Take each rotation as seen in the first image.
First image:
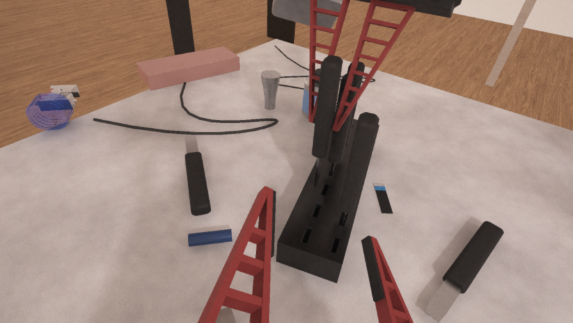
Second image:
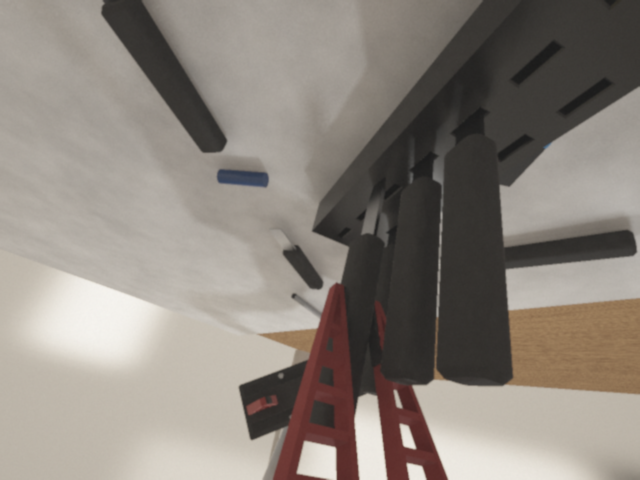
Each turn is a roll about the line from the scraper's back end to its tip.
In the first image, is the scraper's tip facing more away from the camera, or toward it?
away
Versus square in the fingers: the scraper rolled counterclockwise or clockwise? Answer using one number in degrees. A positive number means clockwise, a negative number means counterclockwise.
-9.1
